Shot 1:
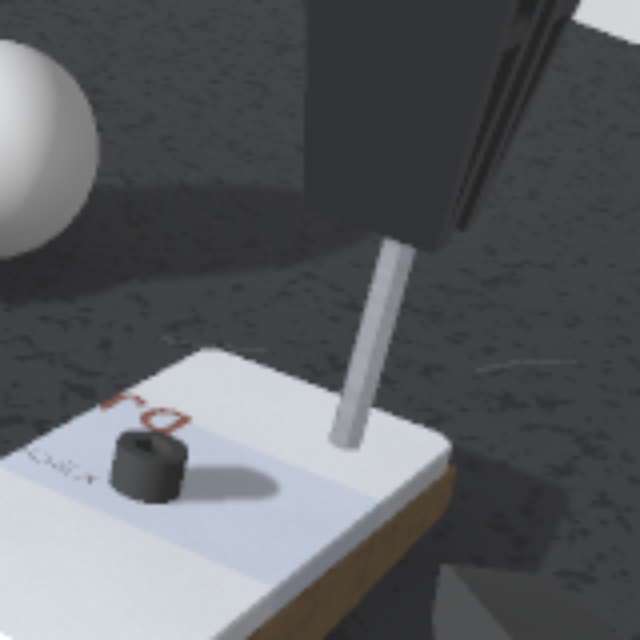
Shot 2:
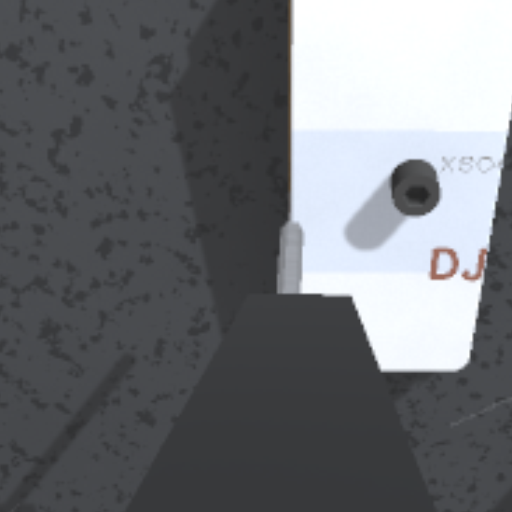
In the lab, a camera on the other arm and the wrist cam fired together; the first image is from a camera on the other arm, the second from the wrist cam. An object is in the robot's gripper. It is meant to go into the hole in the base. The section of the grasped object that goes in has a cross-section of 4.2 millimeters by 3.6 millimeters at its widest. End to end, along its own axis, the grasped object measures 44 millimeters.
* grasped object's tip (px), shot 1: (344,443)
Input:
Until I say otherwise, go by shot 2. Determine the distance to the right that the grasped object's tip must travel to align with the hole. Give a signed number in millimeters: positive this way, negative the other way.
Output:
24
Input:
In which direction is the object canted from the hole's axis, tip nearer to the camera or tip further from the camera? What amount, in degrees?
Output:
2.5° further
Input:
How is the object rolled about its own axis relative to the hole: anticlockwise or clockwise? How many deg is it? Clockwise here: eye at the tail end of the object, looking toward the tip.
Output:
Hard to tell from this view: somewhere between 26.0° clockwise and 9.0° anticlockwise. A closer look or another angle would help.
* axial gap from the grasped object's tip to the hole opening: 9 mm
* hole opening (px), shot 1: (153,445)
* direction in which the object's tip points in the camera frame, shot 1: [-0.16, 0.89, 0.42]
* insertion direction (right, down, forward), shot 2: [-0.03, -0.66, 0.75]
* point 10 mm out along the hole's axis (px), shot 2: (422,224)
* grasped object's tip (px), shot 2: (292,229)
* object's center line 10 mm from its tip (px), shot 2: (290,259)
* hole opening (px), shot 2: (416,196)
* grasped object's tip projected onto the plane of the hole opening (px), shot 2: (292,202)
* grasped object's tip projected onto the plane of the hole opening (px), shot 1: (327,511)
